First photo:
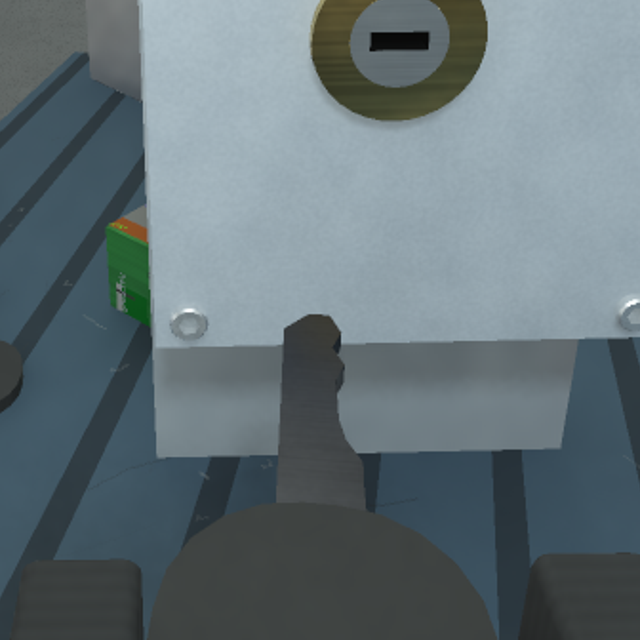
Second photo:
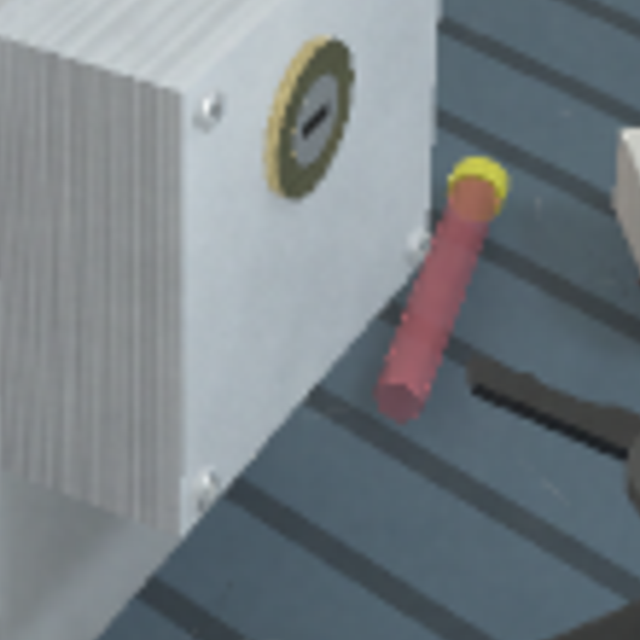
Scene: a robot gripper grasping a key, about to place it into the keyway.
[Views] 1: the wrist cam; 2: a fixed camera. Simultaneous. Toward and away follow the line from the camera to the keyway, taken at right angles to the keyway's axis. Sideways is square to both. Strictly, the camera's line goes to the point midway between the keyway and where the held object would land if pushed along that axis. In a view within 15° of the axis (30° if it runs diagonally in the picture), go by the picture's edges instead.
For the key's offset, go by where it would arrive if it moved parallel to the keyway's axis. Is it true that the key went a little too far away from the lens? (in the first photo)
Yes
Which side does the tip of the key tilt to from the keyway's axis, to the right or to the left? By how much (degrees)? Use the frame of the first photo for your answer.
Right, 7°
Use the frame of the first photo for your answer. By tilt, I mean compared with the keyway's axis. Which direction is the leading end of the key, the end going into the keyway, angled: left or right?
right
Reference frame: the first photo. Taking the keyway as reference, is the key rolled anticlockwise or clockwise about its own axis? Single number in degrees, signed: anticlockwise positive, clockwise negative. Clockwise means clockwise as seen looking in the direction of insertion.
-1
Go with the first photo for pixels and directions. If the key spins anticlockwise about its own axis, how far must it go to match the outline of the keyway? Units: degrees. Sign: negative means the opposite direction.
1
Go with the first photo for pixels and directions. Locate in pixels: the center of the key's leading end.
[318, 323]
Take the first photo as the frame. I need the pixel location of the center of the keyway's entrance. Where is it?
[399, 41]
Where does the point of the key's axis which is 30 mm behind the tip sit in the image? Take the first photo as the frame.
[320, 540]
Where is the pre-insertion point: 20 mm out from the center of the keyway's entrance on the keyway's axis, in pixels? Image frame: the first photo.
[435, 98]
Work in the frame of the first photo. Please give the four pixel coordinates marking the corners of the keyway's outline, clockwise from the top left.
[370, 32], [429, 31], [428, 49], [369, 51]
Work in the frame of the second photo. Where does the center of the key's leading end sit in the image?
[469, 366]
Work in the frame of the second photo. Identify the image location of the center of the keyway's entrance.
[315, 119]
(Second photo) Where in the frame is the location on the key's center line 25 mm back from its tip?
[624, 435]
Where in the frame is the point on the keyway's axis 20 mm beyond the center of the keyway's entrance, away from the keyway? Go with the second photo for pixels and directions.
[439, 157]
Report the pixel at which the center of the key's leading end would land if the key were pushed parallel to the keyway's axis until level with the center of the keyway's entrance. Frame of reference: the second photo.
[265, 297]
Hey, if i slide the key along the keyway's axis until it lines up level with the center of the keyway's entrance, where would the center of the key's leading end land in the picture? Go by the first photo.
[288, 185]
